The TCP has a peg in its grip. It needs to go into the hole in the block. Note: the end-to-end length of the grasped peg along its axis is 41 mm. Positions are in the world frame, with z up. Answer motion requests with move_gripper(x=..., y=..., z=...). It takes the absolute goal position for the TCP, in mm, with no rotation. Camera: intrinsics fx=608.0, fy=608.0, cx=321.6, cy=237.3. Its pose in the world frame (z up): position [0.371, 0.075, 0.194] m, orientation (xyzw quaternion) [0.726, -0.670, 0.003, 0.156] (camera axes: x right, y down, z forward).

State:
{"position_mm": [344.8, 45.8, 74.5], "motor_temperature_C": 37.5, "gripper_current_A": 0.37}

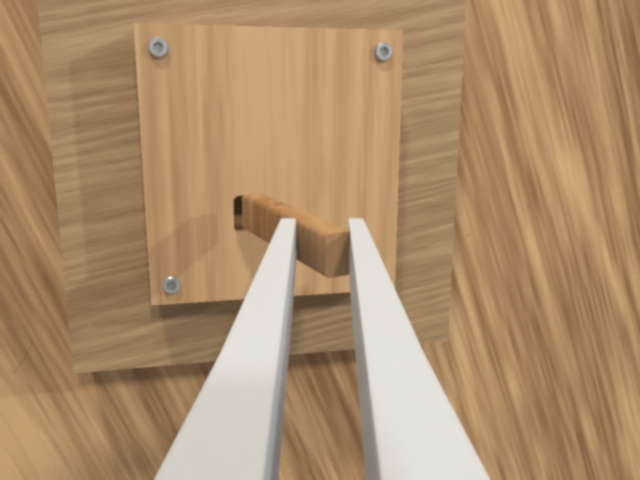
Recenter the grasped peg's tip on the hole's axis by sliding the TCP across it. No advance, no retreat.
move_gripper(x=342.1, y=46.2, z=74.5)
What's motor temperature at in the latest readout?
37.5 C
